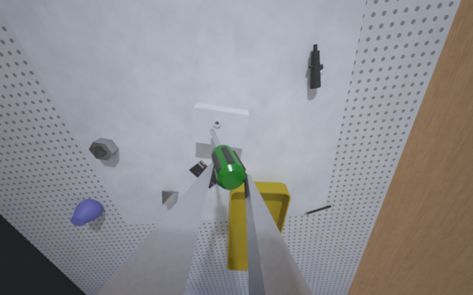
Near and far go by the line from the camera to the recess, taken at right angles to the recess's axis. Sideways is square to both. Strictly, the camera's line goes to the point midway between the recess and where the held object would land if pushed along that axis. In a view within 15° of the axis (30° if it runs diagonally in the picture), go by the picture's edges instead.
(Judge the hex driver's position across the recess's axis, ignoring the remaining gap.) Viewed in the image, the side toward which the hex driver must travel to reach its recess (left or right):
Right
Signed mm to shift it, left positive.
-3 mm
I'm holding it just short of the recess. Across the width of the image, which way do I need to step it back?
To the right.
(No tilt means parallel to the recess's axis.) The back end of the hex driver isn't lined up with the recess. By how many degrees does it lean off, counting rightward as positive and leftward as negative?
+12°
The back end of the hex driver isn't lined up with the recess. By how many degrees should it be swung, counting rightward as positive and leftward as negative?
-12°
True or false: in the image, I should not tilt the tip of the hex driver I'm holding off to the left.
True
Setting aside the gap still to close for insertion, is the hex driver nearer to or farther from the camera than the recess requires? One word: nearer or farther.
farther
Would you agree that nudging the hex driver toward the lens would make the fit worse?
No
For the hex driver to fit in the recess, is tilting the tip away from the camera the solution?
No
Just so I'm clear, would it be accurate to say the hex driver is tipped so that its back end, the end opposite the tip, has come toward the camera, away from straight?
Yes
